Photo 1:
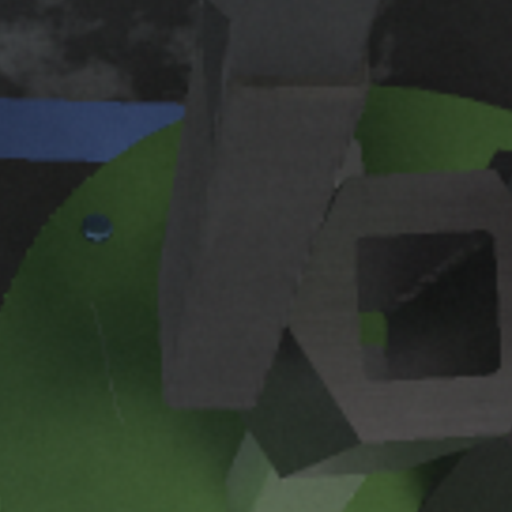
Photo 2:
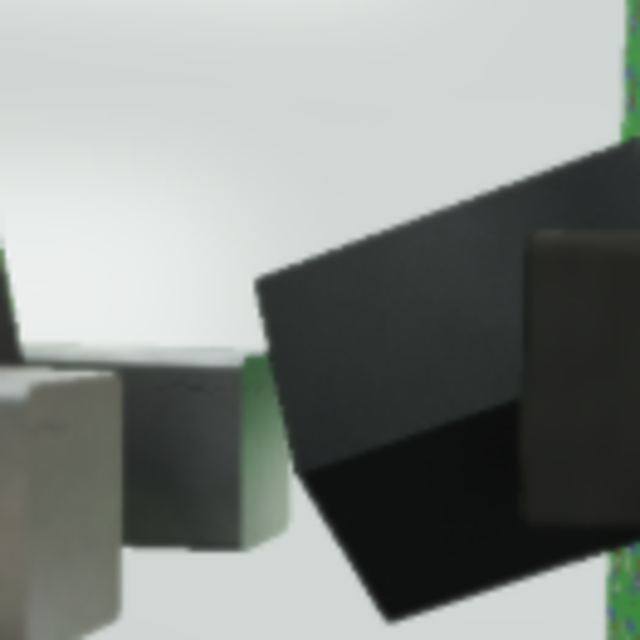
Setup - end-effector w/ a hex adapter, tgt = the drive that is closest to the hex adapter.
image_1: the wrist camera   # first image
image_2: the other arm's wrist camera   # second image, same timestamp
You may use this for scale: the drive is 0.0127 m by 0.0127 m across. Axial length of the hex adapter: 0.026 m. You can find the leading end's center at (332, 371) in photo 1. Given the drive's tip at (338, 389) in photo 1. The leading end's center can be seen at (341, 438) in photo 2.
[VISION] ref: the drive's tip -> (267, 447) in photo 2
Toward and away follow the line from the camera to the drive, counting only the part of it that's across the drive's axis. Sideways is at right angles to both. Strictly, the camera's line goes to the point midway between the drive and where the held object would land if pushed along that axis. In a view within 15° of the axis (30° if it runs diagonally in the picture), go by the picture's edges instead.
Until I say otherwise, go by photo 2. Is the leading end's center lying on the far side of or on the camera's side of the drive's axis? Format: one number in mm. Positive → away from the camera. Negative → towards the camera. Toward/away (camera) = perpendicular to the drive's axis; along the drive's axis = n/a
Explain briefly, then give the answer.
Photo 2: leading end at (341, 438), drive at (267, 447)
Photo 1: leading end at (332, 371), drive at (338, 389)
Let g be the gap along the axis, d the offset away from photo 2's camera, and s the offset downward in photo 2
s ≈ -0.8 mm
In photo 2 it looks 4.9 mm out along the axis: 0.97 g + 0.25 d = 4.9
In photo 1 it looks -1.6 mm across the axis (right is positive): -0.91 d - 0.41 s = -1.6
Solving: g = 4.5 mm, d = 2.1 mm
Final answer: 2.1
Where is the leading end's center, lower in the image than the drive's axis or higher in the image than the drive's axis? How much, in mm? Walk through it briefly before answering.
Leading end at (341, 438), drive at (267, 447)
Gap along the axis ≈ 4.5 mm
Pushed straight on, it lands at (275, 435)
Its miss has a component of 12.5 px up in the image
Scale that way ≈ 14.86 px/mm
Offset = 12.5 / 14.86 = 0.8 mm
Final answer: 0.8 mm higher
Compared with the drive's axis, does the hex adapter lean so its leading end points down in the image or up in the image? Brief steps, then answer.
Leading end at (341, 438)
10 mm back along its center line: (478, 389)
If it were straight, that would be at (487, 443)
The difference has a component of 53.1 px up in the image
At about 14.97 px/mm, that's 53.1 / 14.97 = 3.5 mm
Its rear end leans asin(3.5 / 10) = 20° that way, so its leading end points down in the image
Final answer: down
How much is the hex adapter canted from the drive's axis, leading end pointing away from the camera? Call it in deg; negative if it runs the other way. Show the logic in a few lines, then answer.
If it were straight, the hex adapter would be seen about 78° from end-on
It's seen about 75° from end-on
Its rear end leans 78 - 75 = 3° towards the camera, so its leading end points away from the camera
Final answer: 3
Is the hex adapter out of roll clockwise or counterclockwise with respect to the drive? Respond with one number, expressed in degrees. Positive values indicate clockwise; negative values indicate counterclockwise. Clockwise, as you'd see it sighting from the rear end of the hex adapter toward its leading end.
-5
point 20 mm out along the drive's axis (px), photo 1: (398, 278)
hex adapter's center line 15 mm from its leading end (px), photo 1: (382, 337)
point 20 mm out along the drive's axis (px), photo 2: (565, 458)
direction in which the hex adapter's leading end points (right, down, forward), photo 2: [-0.93, 0.31, 0.17]
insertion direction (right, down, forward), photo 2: [-0.99, -0.04, 0.10]
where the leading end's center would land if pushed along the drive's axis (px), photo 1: (321, 393)
